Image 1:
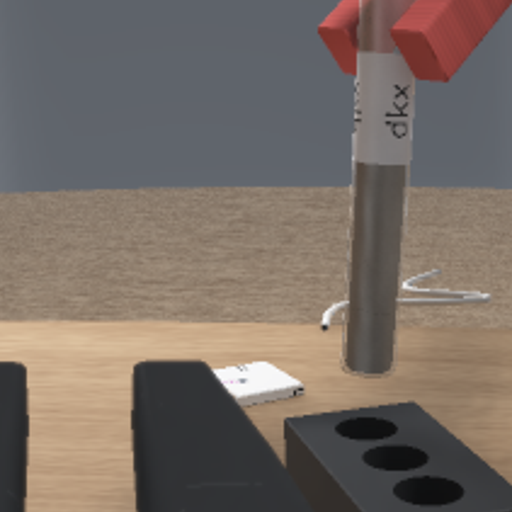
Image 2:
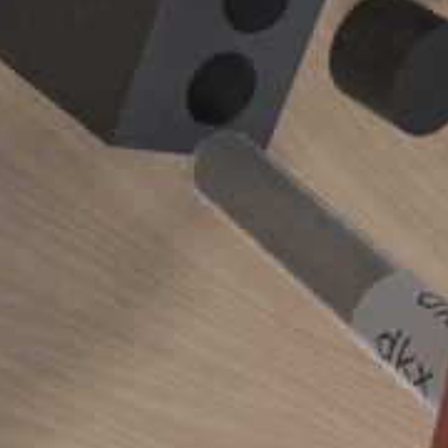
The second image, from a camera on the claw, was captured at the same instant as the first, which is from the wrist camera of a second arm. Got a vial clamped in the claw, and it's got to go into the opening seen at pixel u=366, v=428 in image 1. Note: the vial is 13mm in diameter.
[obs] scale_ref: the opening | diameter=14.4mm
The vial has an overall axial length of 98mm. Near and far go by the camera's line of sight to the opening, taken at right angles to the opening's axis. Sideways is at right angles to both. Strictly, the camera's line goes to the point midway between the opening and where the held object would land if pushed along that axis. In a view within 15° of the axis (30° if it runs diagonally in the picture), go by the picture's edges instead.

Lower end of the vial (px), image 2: (218, 162)
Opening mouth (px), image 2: (222, 89)
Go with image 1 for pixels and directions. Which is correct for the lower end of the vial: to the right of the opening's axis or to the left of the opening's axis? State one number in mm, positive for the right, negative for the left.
0
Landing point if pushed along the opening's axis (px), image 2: (184, 137)
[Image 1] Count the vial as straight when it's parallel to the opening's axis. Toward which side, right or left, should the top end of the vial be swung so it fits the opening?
left
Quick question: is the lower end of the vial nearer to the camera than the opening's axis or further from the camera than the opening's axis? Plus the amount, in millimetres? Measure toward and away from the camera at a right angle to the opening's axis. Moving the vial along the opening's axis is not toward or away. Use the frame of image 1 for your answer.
Further, 11 mm
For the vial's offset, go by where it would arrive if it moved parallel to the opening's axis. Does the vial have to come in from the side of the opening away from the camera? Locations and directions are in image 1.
Yes
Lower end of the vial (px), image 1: (368, 371)
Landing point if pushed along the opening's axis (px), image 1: (368, 412)
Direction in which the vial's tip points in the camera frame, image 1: [-0.02, 0.94, 0.34]
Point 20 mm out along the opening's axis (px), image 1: (366, 344)
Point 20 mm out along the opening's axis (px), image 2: (292, 136)
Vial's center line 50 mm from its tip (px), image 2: (392, 313)
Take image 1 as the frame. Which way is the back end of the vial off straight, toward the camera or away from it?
Away from the camera, by 2.8°.
